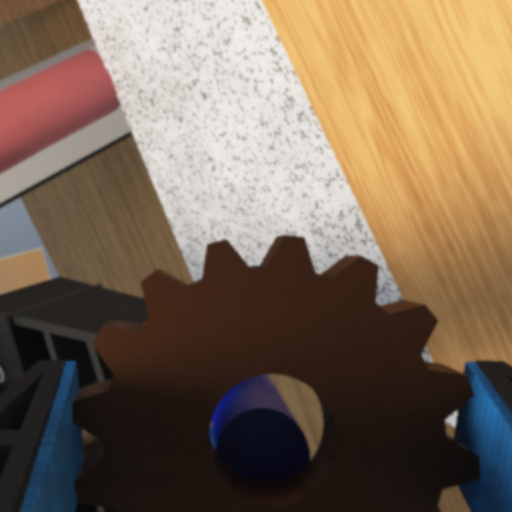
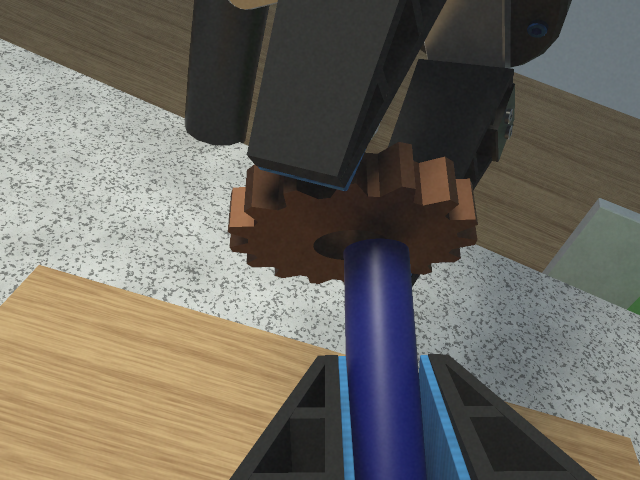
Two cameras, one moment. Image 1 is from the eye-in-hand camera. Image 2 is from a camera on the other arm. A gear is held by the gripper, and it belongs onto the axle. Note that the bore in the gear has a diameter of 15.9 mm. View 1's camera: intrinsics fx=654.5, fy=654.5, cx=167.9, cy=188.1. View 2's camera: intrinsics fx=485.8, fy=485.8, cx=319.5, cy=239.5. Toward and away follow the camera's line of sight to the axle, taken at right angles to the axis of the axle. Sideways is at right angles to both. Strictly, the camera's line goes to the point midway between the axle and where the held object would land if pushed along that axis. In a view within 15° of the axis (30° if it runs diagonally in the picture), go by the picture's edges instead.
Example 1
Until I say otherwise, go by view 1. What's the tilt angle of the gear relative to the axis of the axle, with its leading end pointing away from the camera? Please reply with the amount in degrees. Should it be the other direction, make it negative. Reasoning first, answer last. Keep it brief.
Leading end at (265, 421)
10 mm back along its center line: (274, 442)
If it were straight, that would be at (274, 442)
The difference has a component of 0.0 px towards the camera
At about 8.5 px/mm, that's 0.0 / 8.5 = 0.0 mm
Its back end leans asin(0.0 / 10) = 0° that way
Answer: 0

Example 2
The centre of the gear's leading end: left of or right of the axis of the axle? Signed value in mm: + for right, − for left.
2.0

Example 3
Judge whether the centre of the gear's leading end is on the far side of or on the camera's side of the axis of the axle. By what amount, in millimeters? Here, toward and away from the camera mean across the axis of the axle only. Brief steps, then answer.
View 1: leading end at (265, 421), axle at (262, 456)
View 2: leading end at (351, 246), axle at (376, 251)
Let g be the gap along the axis, d the offset away from view 1's camera, and s the offset to the right in view 1
s ≈ 2.0 mm
In view 1 it looks -4.0 mm out along the axis: 0.3 g + 0.95 d - 0.03 s = -4.0
In view 2 it looks 1.4 mm out along the axis: 0.93 g - 0.05 d - 0.38 s = 1.4
Solving: g = 2.1 mm, d = -4.8 mm
Answer: camera's side, 4.8 mm

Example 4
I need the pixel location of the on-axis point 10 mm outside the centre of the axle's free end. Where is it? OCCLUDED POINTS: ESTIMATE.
(271, 480)

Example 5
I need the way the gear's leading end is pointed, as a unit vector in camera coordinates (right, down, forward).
[0.04, 0.10, 0.99]

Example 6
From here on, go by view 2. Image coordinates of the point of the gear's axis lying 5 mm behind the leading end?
(350, 224)

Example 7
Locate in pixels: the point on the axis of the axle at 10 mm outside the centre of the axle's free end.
(374, 207)

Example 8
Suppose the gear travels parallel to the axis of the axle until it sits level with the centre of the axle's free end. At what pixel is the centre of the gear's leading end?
(351, 255)

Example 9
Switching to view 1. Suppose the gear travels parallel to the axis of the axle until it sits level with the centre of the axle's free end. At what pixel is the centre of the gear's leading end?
(263, 417)

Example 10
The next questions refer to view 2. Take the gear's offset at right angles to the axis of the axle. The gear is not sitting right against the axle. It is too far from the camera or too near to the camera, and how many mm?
Too far from the camera, by 1.4 mm.

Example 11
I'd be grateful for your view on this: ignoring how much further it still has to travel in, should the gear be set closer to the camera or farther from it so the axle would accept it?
closer
